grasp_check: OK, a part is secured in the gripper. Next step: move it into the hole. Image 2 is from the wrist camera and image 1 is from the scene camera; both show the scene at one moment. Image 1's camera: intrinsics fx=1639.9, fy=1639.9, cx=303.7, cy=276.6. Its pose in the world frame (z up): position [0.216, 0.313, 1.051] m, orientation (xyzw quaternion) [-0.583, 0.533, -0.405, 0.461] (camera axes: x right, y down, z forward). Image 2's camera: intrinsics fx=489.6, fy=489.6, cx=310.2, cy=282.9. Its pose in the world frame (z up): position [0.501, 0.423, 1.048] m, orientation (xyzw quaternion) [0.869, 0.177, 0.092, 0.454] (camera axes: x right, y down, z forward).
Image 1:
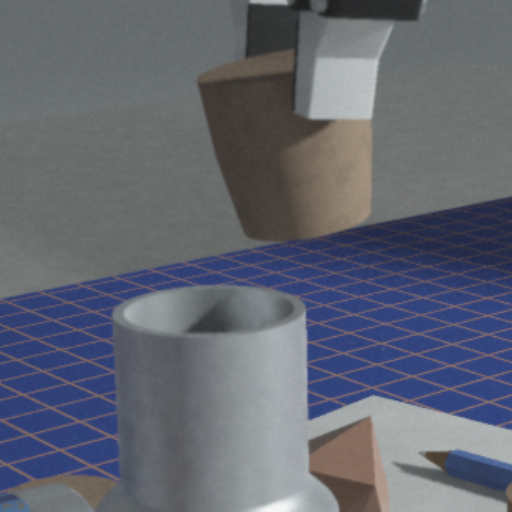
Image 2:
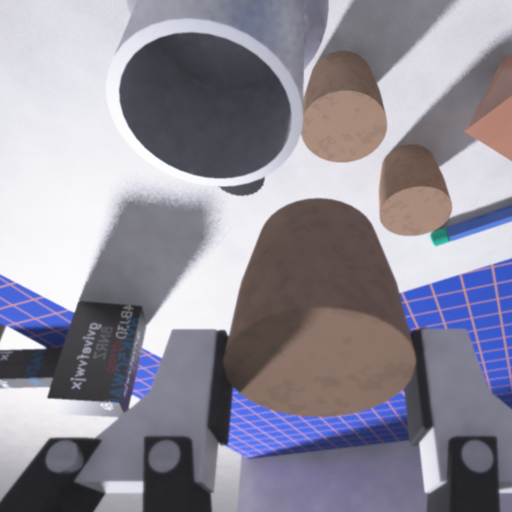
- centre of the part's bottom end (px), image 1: (307, 221)
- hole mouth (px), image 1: (209, 309)
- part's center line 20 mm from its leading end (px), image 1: (290, 124)
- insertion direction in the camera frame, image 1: [0.02, 0.97, 0.25]
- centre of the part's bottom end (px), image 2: (317, 246)
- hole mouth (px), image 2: (207, 115)
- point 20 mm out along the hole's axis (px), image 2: (192, 192)
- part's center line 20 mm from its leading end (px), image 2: (318, 317)
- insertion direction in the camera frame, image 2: [0.00, -0.82, 0.57]
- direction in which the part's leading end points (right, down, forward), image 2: [0.00, -0.72, 0.69]
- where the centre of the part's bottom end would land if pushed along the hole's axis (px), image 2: (317, 210)
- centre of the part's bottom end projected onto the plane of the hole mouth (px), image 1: (308, 271)
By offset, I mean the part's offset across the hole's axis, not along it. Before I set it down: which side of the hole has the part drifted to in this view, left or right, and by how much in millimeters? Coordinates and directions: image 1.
Right, 19.2 millimeters
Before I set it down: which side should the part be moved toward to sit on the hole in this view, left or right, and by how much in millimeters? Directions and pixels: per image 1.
Left, 19.2 millimeters
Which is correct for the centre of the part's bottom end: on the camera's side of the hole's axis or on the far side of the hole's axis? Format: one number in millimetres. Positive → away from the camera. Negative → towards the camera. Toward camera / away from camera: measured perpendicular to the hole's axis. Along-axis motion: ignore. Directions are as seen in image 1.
26.8
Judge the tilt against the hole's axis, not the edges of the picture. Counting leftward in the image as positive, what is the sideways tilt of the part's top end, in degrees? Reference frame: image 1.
8.5°
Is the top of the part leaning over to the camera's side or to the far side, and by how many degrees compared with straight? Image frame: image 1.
To the camera's side, 2.4 degrees.
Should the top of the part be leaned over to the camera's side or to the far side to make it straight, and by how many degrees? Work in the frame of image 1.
To the far side, 2.4 degrees.
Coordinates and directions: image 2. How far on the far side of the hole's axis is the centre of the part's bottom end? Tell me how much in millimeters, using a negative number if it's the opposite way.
22.7
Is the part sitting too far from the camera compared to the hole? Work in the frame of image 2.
Yes
